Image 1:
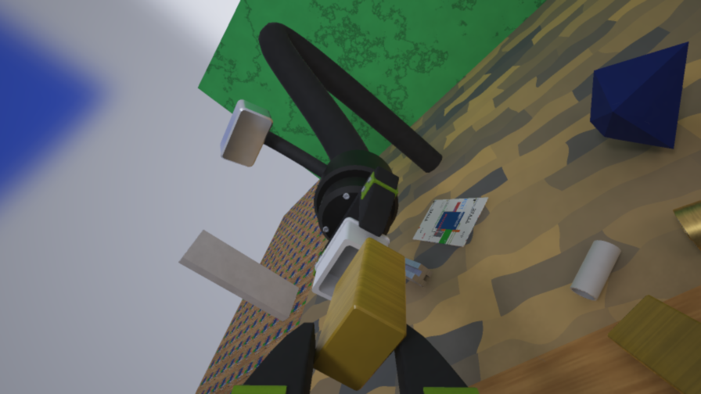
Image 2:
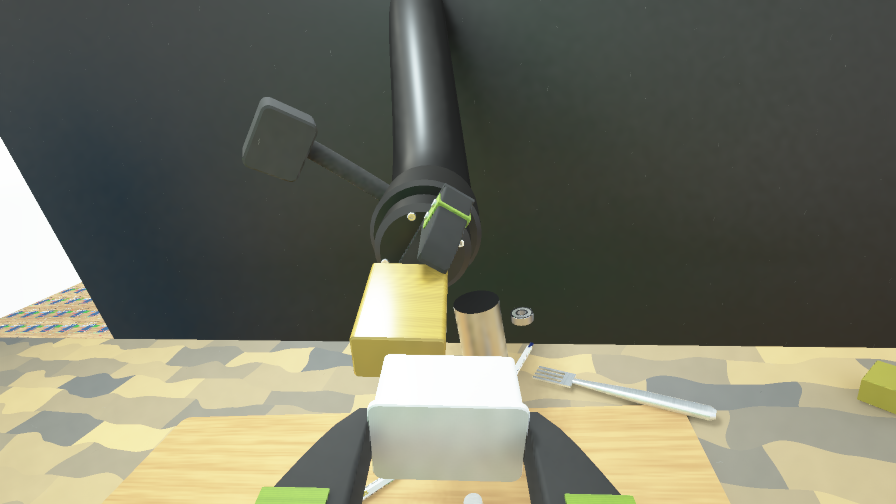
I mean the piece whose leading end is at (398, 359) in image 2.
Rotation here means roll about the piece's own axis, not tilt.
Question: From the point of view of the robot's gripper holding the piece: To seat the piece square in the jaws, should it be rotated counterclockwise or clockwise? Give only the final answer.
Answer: counterclockwise
